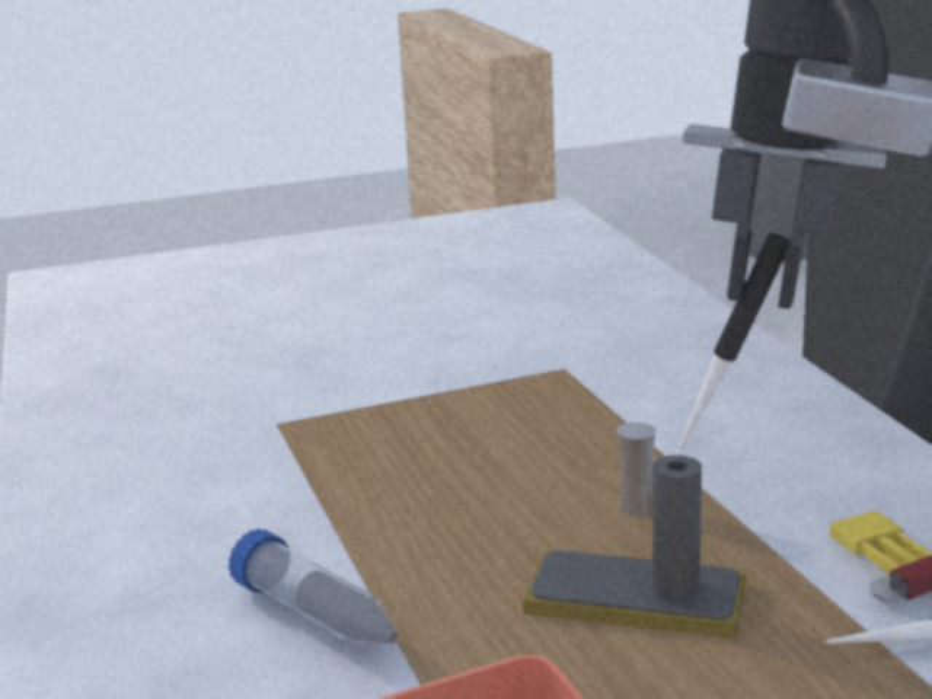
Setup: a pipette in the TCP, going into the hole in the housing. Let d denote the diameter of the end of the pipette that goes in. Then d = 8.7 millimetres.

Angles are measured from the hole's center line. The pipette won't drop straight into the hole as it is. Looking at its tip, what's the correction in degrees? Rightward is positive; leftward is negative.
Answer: +23°
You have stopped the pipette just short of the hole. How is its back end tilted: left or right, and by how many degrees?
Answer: Right, 23°
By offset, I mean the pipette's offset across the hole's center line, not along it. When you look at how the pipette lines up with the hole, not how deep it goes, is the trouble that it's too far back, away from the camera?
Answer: Yes
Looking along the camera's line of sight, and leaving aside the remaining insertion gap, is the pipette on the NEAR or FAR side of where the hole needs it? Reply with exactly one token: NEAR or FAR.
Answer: FAR
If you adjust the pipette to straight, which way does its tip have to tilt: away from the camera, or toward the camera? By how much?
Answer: Away from the camera, 6 degrees
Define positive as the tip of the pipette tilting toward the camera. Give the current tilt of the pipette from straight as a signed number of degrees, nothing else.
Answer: 6
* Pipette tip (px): (678, 452)
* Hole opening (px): (677, 466)
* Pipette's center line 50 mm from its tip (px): (721, 361)
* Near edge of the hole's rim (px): (677, 471)
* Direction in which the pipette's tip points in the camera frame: [-0.36, 0.88, 0.31]
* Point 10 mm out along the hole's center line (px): (677, 447)
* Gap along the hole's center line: 0.6 cm
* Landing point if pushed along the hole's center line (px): (678, 463)
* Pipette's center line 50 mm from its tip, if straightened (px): (679, 356)
